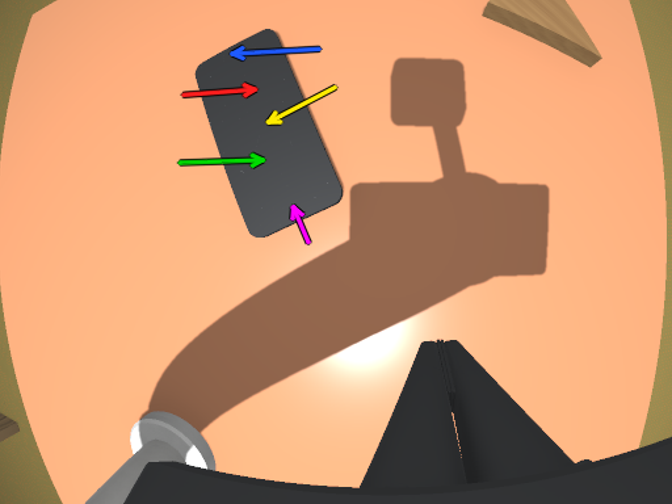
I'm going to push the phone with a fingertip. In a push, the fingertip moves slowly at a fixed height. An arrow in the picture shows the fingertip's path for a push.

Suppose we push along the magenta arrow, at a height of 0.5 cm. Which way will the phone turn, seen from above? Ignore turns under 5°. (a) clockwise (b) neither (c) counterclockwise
b
